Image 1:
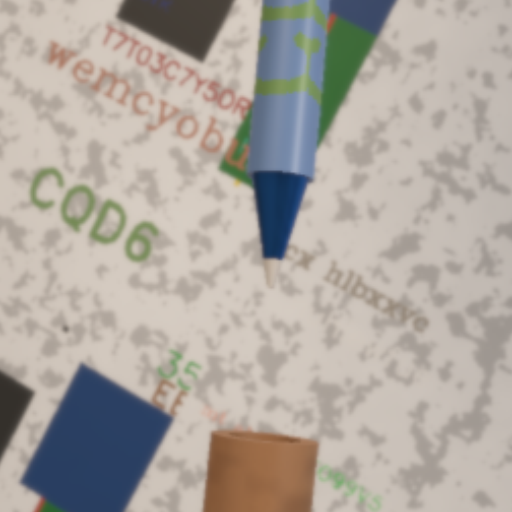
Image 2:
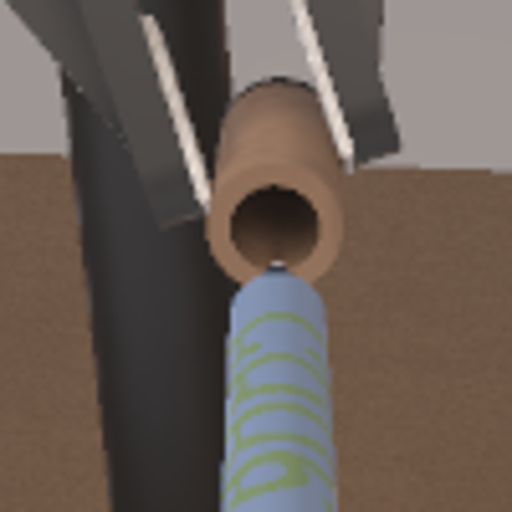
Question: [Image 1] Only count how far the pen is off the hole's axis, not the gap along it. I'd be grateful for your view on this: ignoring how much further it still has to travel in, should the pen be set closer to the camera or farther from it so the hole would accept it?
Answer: farther

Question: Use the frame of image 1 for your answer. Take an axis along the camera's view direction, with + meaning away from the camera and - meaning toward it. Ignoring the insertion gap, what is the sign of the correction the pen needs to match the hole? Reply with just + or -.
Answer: +

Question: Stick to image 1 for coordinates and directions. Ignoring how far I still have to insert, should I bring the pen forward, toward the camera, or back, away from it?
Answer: I should bring it back.

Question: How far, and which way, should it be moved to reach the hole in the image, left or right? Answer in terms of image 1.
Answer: 1 mm right
